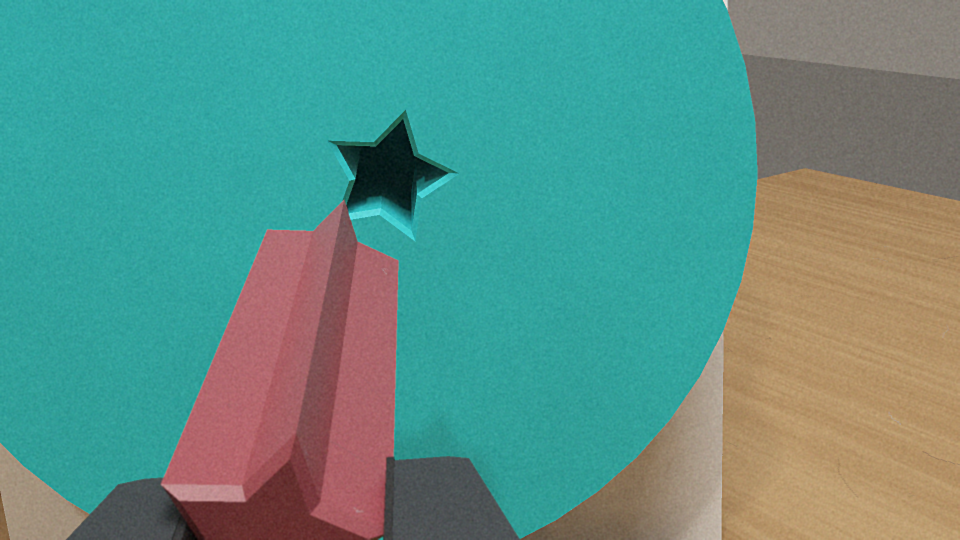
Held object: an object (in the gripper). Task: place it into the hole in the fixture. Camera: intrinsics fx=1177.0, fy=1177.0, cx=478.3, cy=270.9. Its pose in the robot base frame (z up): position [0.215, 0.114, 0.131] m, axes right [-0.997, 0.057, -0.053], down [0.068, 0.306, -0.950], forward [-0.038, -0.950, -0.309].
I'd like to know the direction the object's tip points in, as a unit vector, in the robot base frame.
[0.00, -1.00, 0.00]
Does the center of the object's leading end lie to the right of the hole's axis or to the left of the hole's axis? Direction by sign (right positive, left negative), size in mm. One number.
-7.2
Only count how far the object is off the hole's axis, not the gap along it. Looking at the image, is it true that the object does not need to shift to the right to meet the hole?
No
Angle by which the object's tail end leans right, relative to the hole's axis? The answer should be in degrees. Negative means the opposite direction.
0
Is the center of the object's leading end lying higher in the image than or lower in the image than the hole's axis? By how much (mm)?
lower, 3.3 mm
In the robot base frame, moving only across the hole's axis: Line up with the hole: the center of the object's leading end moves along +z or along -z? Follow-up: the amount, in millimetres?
+z, 2.9 mm
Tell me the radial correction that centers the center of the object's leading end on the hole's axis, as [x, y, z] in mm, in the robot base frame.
[-7.4, 0.0, 2.9]
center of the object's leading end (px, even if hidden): (328, 263)
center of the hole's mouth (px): (388, 178)
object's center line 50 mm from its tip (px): (293, 431)
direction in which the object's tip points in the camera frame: [-0.06, -0.31, 0.95]
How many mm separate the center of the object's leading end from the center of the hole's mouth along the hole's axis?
Hard to tell when looking along the axis: about 25 to 45 mm. A side view would settle it.
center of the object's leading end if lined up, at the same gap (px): (384, 237)
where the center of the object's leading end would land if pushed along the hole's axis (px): (342, 199)
